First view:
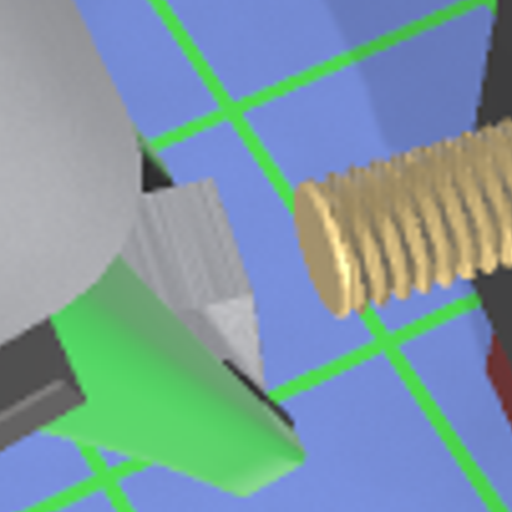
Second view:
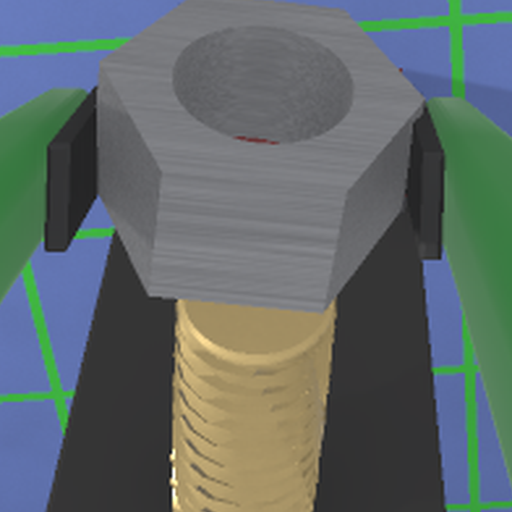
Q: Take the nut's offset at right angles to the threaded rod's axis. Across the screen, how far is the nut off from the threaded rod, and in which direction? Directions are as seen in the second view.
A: 2.0 mm to the left
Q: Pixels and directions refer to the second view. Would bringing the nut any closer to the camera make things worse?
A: No
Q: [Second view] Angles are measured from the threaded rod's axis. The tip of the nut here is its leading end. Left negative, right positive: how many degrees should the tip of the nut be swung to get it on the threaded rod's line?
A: 4°
